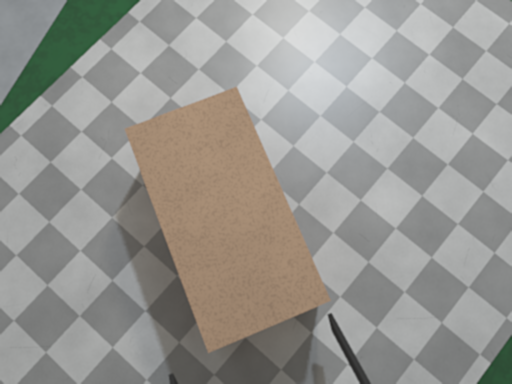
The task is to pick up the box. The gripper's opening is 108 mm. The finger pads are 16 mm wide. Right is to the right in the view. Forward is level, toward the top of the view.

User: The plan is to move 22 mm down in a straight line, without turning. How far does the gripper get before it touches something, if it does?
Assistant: All the way
